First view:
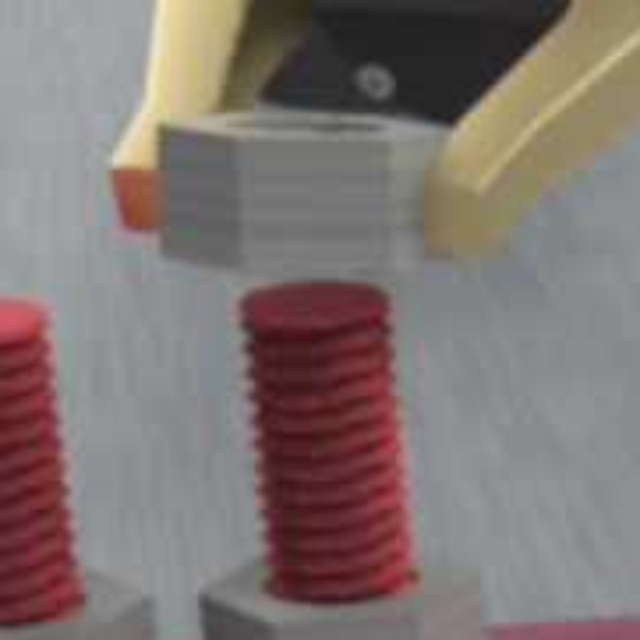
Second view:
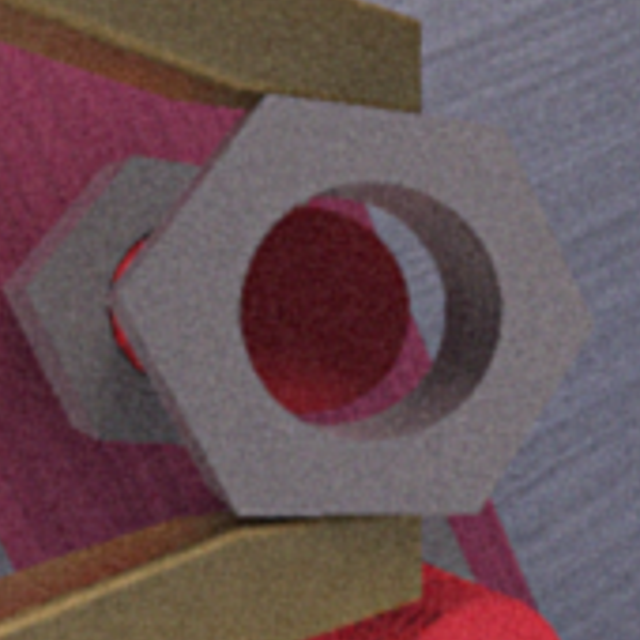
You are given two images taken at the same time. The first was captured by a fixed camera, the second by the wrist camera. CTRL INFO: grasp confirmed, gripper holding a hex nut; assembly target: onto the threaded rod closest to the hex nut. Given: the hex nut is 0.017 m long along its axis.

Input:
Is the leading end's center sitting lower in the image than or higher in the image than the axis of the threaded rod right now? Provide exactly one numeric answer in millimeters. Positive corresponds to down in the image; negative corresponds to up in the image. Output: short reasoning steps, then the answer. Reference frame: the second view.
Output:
Leading end at (332, 311), threaded rod at (313, 310)
Gap along the axis ≈ 4.9 mm
Pushed straight on, it lands at (314, 310)
Its miss has a component of 0.3 px up in the image
Scale that way ≈ 10.76 px/mm
Offset = 0.3 / 10.76 = 0.0 mm
Answer: 0.0
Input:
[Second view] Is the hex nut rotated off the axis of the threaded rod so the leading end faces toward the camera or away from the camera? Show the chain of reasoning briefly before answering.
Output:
If it were straight, the hex nut would be seen about 19° from end-on
It's seen about 11° from end-on
Its back end leans 19 - 11 = 8° toward the camera, so its leading end points away from the camera
Answer: Away
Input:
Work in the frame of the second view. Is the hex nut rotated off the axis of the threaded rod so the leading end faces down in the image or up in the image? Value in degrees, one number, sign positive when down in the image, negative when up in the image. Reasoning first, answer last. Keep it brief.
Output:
Leading end at (332, 311)
10 mm back along its center line: (357, 311)
If it were straight, that would be at (372, 313)
The difference has a component of 1.0 px up in the image
At about 11.92 px/mm, that's 1.0 / 11.92 = 0.1 mm
Its back end leans asin(0.1 / 10) = 1° that way, so its leading end points down in the image
Answer: 1
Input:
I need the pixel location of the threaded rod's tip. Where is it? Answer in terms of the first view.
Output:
(313, 296)
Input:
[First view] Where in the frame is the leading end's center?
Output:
(309, 259)
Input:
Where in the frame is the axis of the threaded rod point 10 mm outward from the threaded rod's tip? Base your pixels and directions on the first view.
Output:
(306, 220)
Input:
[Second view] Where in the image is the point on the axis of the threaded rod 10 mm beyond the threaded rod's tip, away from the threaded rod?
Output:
(350, 312)
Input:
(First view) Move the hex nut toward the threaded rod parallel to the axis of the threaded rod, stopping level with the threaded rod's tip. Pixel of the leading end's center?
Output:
(313, 296)
